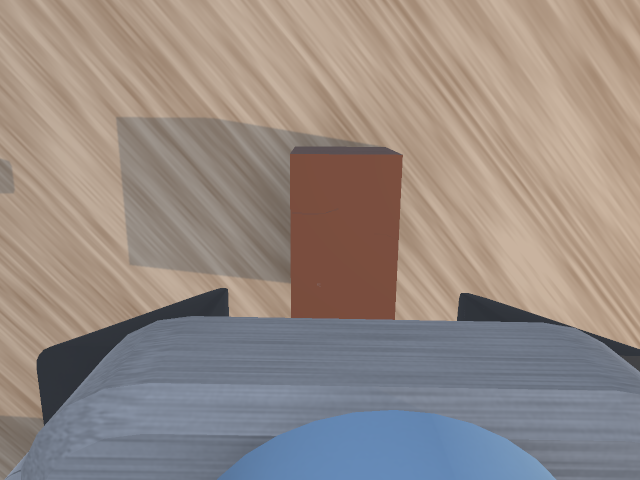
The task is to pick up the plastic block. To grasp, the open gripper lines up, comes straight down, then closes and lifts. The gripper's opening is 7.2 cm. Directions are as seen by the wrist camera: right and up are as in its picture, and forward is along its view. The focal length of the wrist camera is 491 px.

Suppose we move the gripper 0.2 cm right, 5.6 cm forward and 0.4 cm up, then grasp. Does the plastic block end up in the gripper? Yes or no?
No

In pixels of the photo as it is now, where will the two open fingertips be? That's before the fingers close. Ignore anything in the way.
(257, 283) and (425, 286)

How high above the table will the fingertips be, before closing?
6.0 cm

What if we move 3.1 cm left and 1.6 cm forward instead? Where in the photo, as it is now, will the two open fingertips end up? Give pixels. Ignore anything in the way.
(146, 304) and (354, 308)

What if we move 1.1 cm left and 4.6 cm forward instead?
(223, 294) and (399, 297)

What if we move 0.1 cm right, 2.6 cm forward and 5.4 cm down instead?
(243, 448) and (438, 451)

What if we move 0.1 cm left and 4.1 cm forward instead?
(246, 295) and (427, 299)

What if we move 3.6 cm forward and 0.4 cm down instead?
(246, 307) and (431, 311)
